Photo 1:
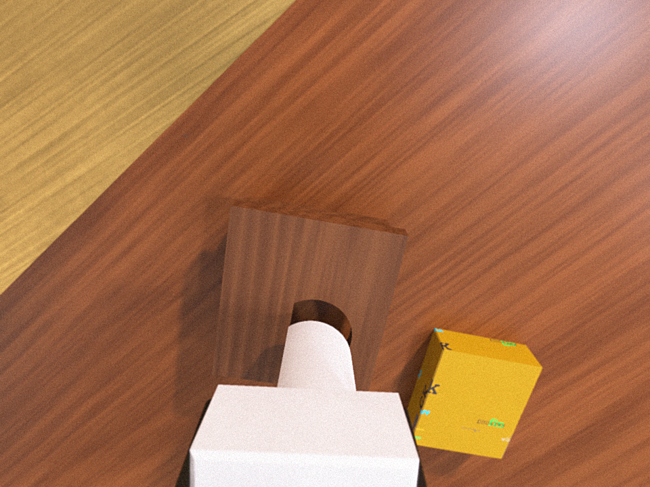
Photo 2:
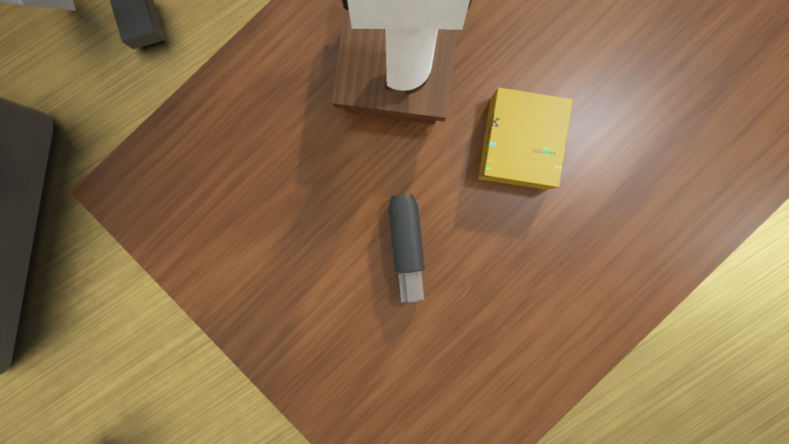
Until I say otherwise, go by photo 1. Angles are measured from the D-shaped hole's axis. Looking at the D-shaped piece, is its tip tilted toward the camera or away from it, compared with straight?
away

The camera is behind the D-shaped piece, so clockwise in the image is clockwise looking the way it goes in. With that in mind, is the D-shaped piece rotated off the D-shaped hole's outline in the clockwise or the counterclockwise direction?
It's rotated off in the counterclockwise direction.

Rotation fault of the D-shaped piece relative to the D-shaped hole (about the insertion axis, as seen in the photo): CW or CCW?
CCW

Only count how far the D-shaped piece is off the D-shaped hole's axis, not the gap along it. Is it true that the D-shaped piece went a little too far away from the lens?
Yes

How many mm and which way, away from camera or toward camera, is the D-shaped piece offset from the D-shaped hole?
2.7 mm away from the camera.

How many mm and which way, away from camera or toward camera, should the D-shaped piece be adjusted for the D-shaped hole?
2.7 mm toward the camera.
